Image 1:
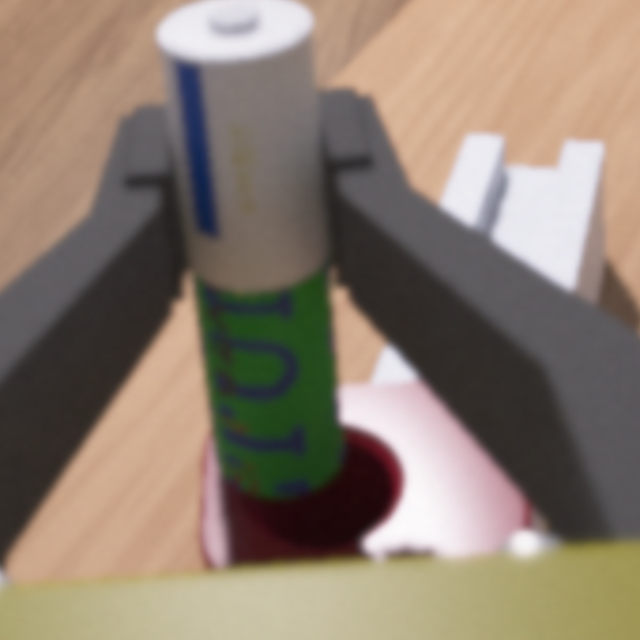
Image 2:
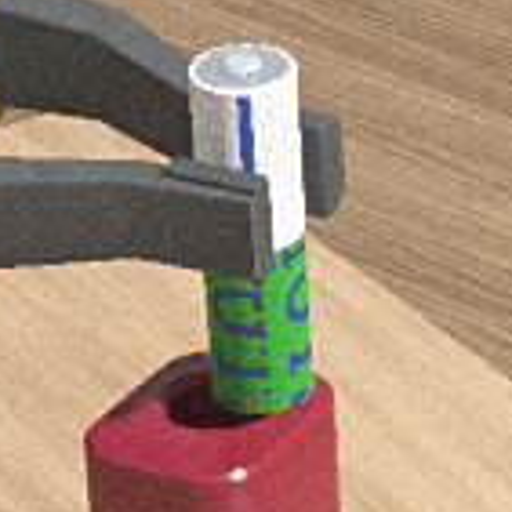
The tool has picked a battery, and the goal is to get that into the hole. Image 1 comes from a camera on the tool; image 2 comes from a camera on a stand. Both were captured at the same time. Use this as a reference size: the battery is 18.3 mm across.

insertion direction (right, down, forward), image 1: [0.16, 0.89, 0.42]
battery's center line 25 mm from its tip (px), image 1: (263, 301)
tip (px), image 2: (263, 388)

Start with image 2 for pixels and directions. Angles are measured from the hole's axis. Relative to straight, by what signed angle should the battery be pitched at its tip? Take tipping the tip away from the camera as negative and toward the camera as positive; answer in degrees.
+3°

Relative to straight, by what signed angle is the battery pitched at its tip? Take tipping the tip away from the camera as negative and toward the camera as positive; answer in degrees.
-3°
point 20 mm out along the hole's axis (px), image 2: (211, 300)
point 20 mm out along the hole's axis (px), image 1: (305, 366)
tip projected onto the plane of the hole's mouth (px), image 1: (279, 452)
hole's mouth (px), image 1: (323, 481)
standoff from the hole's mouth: 0.6 mm
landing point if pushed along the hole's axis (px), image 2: (263, 391)
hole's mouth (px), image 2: (218, 398)
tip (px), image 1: (279, 449)
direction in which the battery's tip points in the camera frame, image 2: [0.03, 0.87, 0.50]

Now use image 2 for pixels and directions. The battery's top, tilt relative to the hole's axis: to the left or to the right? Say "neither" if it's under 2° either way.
neither

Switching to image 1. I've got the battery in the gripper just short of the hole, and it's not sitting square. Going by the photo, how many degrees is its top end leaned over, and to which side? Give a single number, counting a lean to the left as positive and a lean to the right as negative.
-3°
